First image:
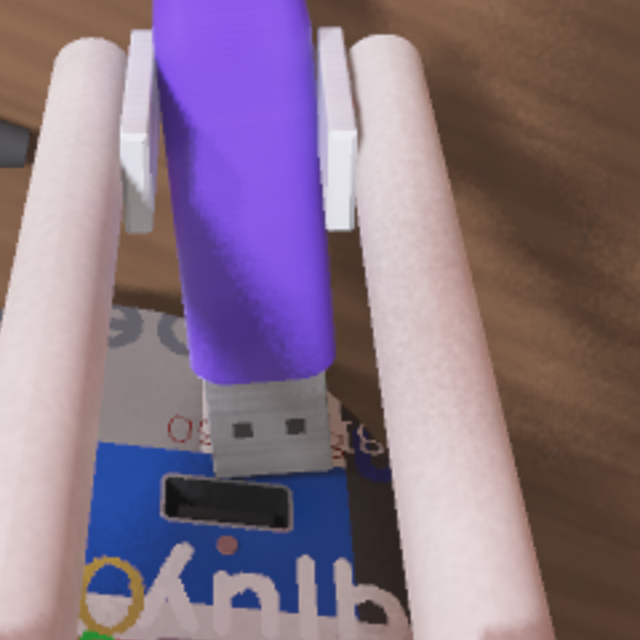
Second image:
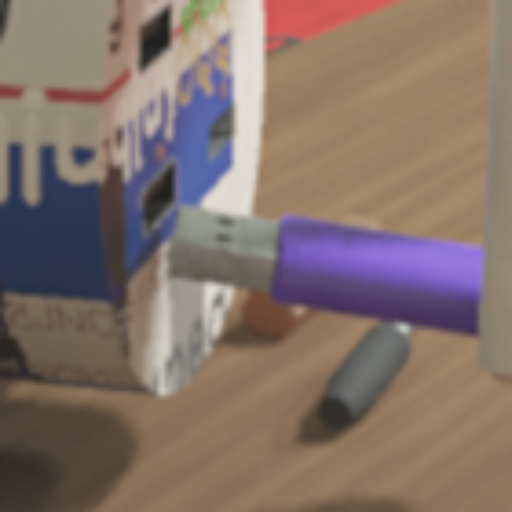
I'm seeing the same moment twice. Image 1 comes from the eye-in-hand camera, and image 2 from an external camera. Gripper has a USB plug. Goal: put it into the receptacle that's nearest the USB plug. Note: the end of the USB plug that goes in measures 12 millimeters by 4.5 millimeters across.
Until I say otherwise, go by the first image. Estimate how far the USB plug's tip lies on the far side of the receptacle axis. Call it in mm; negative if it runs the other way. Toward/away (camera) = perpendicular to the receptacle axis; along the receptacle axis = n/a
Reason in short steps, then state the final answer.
The first image: leading end at [273, 461], receptacle at [227, 502]
The second image: leading end at [172, 239], receptacle at [159, 196]
Let g be the gap along the axis, d the offset away from the first image's camera, and s the offset to the right in the first image
s ≈ 3.7 mm
In the first image it looks 4.9 mm out along the axis: 0.66 g + 0.75 d - 0.01 s = 4.9
In the second image it looks 1.8 mm out along the axis: 0.96 g + 0.04 d - 0.29 s = 1.8
Solving: g = 2.8 mm, d = 4.1 mm
Final answer: 4.1

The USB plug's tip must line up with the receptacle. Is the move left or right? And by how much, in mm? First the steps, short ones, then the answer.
Leading end at [273, 461], receptacle at [227, 502]
Gap along the axis ≈ 2.8 mm
Pushed straight in, it lands at [268, 479]
Its miss has a component of 36.0 px right
Scale that way ≈ 9.84 px/mm
Offset = 36.0 / 9.84 = 3.7 mm
Final answer: 3.7 mm left

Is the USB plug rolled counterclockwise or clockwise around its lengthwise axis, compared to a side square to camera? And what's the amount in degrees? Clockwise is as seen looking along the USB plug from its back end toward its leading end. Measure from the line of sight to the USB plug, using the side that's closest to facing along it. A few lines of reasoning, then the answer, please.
Across its leading end, its midline runs from [214, 465] to [331, 457]
Square to the camera, that would run from [214, 466] to [331, 455]
So it's rolled about 2° clockwise
Final answer: 2 degrees clockwise

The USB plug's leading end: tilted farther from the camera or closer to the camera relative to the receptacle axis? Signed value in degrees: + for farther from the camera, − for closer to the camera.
-8

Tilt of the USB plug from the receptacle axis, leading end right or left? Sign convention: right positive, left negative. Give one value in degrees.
15

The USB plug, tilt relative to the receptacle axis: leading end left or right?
right

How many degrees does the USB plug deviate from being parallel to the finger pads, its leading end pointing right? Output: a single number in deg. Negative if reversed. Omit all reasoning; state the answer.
4
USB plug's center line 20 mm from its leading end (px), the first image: [256, 291]
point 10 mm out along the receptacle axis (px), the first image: [241, 433]
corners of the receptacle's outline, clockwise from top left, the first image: [165, 476], [288, 488], [289, 529], [164, 516]
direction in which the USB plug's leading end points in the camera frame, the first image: [0.09, 0.93, 0.35]
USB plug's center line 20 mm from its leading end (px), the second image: [344, 269]
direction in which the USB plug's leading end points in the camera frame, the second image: [-0.99, -0.17, 0.00]
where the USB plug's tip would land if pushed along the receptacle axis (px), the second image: [148, 237]

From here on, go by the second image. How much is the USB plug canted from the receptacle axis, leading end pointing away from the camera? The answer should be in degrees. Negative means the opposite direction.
-16
